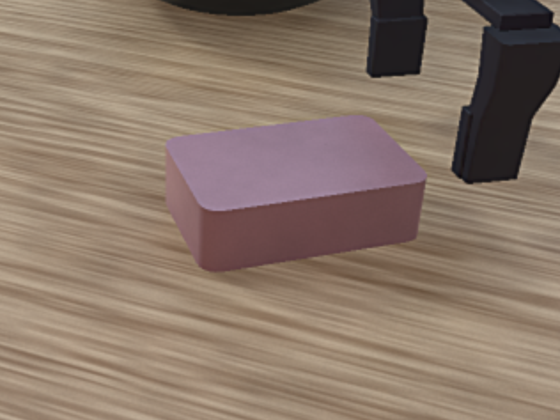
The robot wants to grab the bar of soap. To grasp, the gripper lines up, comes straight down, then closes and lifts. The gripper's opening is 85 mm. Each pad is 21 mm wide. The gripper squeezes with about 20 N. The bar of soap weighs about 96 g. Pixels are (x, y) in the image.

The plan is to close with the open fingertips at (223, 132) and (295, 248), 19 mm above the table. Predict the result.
It's held firmly, and lifts cleanly.
